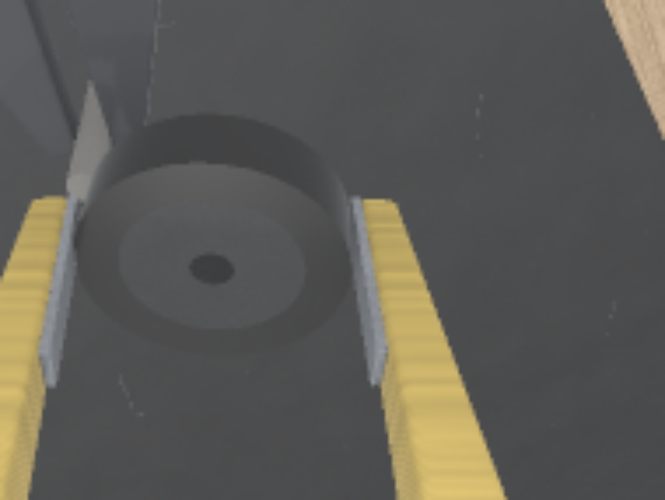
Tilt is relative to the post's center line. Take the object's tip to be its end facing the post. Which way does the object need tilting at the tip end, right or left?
Left

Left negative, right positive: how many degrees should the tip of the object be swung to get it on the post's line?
-3.5°

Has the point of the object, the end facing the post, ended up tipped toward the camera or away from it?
Toward the camera

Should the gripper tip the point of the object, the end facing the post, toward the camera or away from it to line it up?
Away from it

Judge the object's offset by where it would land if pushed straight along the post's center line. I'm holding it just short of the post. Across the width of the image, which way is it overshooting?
To the right.

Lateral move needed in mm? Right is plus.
-22 mm

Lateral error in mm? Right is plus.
22 mm
